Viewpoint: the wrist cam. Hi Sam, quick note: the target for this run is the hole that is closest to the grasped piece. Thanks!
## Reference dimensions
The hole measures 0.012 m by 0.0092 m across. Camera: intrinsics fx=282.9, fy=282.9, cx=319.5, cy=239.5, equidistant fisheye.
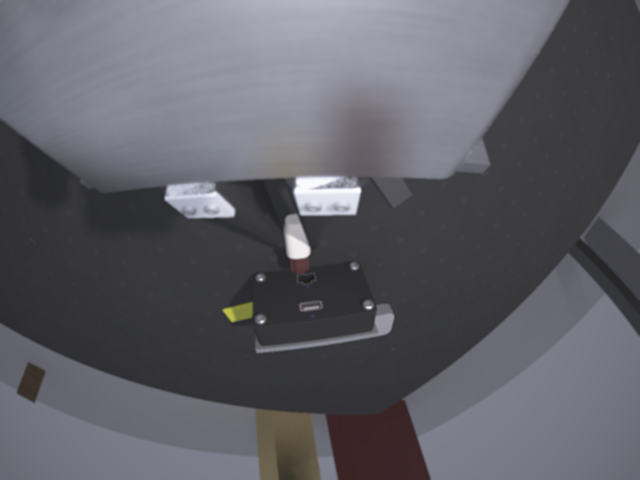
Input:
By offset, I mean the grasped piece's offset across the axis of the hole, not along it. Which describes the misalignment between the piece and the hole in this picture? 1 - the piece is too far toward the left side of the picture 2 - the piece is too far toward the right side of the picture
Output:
1
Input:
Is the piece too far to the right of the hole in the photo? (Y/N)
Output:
N
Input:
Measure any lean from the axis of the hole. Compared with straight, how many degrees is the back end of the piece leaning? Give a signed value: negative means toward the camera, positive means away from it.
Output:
-5.1°
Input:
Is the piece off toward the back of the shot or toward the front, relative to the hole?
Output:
Toward the front
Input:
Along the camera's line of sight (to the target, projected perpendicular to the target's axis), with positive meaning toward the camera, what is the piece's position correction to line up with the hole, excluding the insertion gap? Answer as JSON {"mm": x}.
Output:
{"mm": -2.3}
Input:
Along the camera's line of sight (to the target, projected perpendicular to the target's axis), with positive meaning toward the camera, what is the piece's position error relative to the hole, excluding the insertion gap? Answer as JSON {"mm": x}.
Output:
{"mm": 2.3}
